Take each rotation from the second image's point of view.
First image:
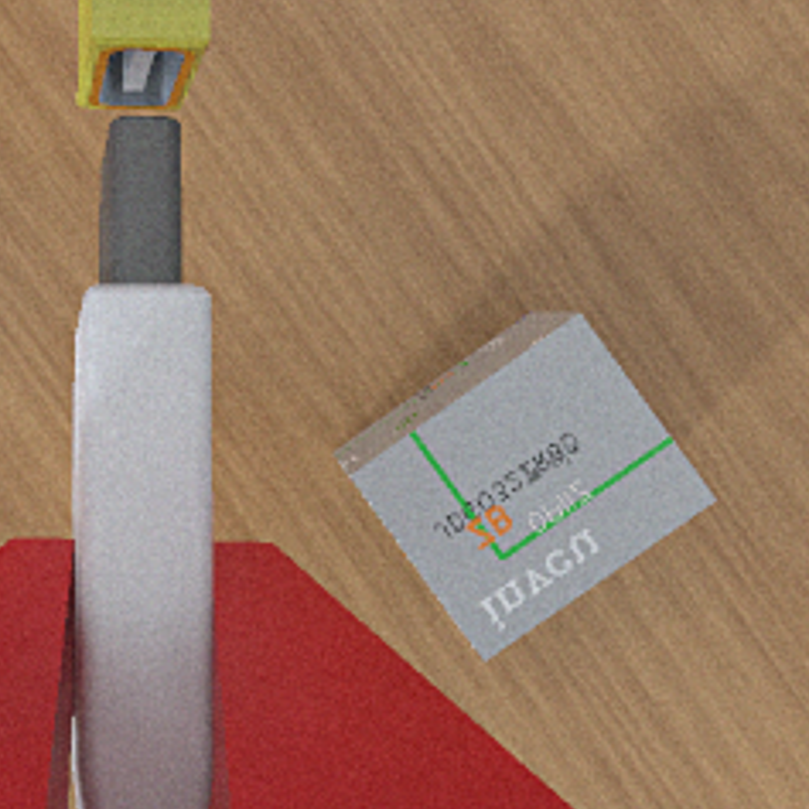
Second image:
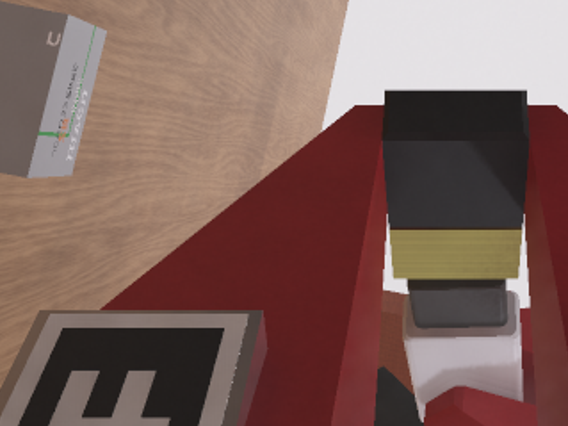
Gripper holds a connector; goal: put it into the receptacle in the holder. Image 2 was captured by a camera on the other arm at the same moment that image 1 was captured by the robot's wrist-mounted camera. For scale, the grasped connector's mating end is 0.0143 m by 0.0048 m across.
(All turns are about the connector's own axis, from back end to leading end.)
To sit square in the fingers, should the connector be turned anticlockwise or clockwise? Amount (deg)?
Clockwise, 4.2 deg
